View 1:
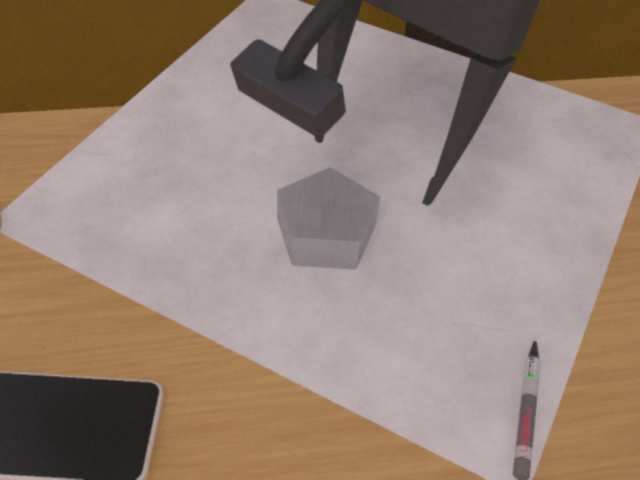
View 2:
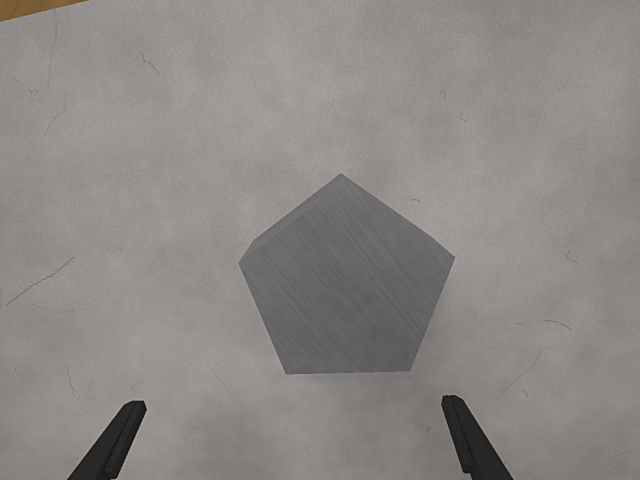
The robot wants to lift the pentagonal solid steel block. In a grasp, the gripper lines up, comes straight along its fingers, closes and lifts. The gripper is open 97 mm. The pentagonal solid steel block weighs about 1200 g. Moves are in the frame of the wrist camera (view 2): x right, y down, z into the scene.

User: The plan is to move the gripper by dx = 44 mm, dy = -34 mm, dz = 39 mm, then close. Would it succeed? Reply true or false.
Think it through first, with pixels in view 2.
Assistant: Open fingertips: (290, 286) and (516, 282)
Their height above the table: 21 mm
Way in: a finger hits the pentagonal solid steel block at (287, 313).
Answer: false
